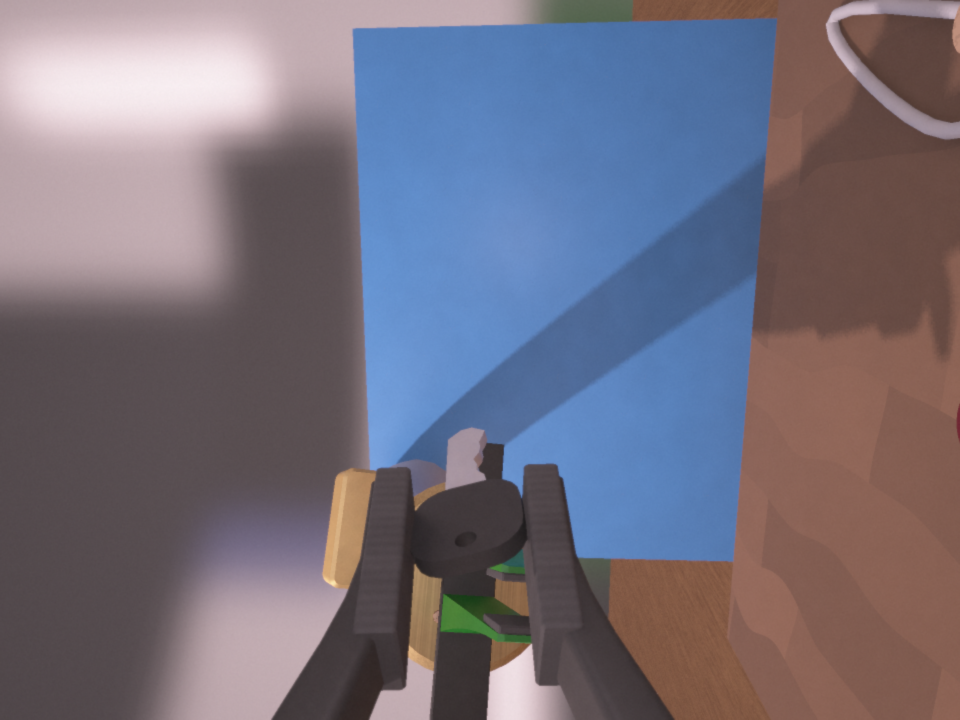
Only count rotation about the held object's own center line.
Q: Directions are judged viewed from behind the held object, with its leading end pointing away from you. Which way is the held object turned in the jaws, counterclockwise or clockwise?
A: counterclockwise
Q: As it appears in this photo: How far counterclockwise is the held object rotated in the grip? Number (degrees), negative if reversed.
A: +15
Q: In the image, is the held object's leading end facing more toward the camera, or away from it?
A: away
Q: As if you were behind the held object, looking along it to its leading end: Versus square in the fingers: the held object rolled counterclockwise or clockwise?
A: counterclockwise
